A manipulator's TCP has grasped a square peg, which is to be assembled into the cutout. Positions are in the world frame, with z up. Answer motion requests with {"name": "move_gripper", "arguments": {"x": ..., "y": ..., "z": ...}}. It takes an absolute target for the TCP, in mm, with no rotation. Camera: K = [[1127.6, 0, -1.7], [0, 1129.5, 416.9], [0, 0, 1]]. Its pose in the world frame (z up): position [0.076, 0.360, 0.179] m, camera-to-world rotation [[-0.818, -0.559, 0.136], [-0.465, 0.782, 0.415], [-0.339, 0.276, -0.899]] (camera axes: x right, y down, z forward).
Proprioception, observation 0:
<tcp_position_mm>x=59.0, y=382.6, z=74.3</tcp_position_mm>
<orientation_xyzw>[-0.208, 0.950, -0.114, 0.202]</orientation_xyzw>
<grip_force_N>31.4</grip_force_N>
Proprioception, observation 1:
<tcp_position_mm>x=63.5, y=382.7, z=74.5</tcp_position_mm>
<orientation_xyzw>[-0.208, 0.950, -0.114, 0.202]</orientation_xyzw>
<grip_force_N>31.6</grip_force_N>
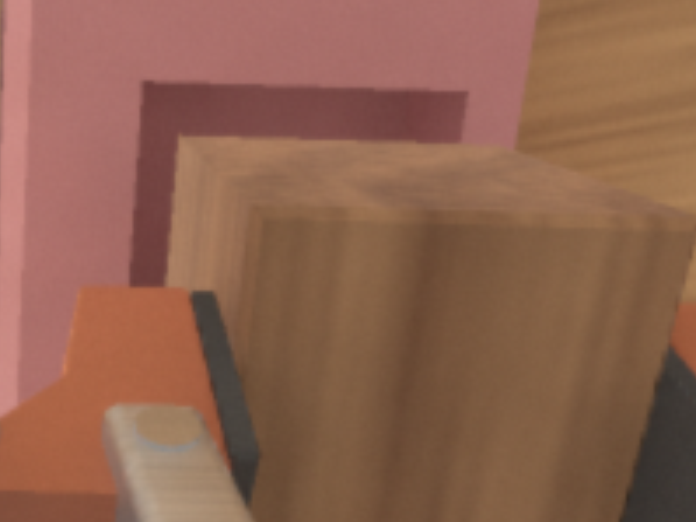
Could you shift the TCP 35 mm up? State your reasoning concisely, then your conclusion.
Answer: Now at x=63.5, y=382.7, z=74.5
Move by x=0.0, y=0.0, z=35.0
x: 63.5 + 0.0 = 63.5
y: 382.7 + 0.0 = 382.7
z: 74.5 + 35.0 = 109.5
=> {"name": "move_gripper", "arguments": {"x": 63.5, "y": 382.7, "z": 109.5}}
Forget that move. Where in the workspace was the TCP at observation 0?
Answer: x=59.0, y=382.6, z=74.3
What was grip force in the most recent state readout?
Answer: 31.6 N
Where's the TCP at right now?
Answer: x=63.5, y=382.7, z=74.5
